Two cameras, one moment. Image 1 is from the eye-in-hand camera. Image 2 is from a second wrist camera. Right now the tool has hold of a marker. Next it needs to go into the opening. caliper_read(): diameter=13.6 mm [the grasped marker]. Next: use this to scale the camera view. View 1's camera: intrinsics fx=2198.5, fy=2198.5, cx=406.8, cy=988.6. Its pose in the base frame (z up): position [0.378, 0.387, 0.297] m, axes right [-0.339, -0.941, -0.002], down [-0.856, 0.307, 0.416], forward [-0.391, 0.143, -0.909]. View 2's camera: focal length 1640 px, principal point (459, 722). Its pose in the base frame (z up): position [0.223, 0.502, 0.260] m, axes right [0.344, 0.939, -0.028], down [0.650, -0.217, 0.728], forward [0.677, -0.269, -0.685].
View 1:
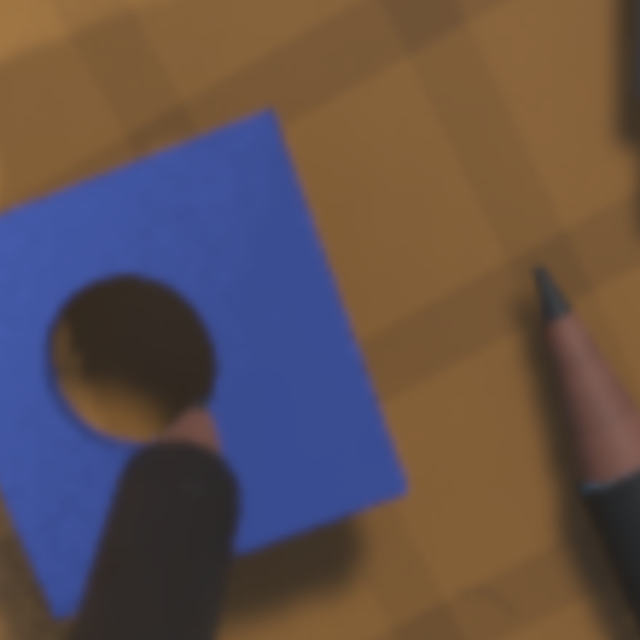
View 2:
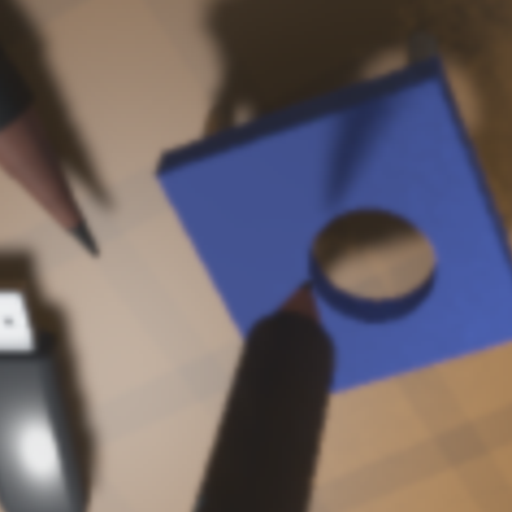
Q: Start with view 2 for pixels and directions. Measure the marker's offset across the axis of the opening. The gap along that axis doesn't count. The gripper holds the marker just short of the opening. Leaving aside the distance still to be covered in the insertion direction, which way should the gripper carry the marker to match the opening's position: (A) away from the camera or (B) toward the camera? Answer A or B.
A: A

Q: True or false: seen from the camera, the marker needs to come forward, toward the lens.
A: False

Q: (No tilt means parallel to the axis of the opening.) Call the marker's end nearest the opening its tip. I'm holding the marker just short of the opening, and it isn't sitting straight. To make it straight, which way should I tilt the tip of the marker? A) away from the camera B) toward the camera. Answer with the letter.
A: B
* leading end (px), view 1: (202, 403)
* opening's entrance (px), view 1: (130, 364)
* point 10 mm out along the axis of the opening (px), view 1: (120, 378)
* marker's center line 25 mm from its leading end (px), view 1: (181, 489)
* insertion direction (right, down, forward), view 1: [0.00, -0.42, 0.91]
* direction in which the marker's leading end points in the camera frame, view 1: [0.02, -0.58, 0.81]
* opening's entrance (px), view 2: (372, 267)
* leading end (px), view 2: (307, 284)
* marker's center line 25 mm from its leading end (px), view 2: (291, 348)
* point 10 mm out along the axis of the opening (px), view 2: (368, 301)
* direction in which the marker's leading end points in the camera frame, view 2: [0.02, -0.58, 0.81]
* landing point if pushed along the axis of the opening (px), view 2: (312, 250)
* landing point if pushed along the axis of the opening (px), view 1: (209, 389)
